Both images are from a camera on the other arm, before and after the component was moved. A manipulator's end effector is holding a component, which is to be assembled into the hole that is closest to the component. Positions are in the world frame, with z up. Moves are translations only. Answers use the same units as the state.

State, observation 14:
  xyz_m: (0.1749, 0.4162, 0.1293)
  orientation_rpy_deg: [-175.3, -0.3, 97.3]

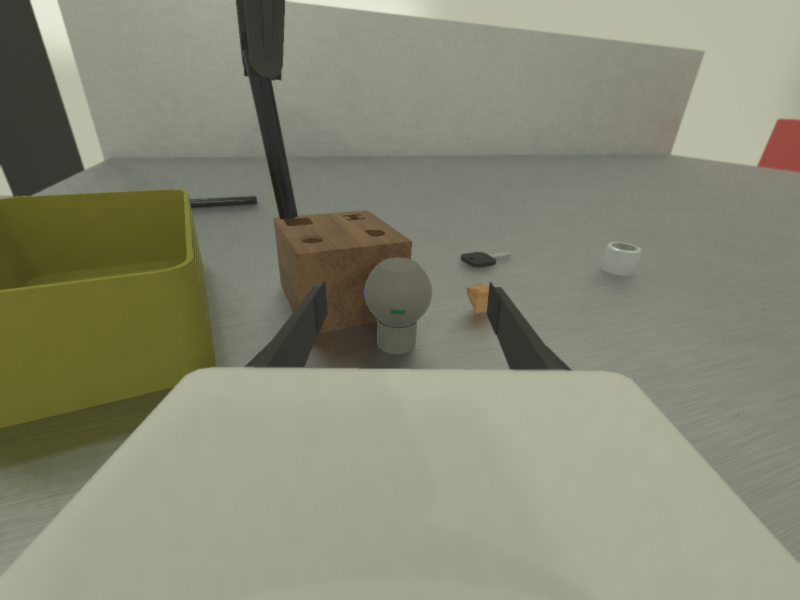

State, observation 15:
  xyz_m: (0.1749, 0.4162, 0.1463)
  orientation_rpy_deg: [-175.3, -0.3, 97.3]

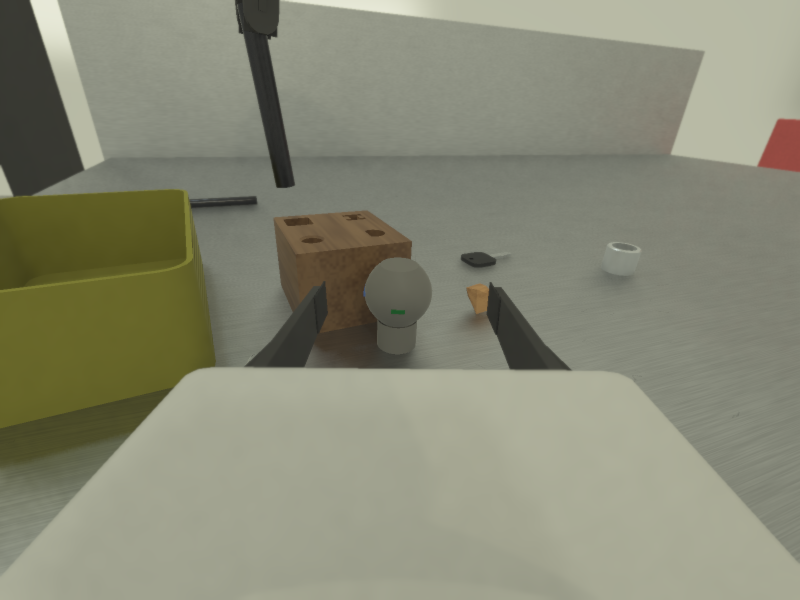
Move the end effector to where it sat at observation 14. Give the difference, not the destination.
(0.0000, 0.0000, -0.0170)

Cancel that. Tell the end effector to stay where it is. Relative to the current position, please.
(0.0000, 0.0000, 0.0000)
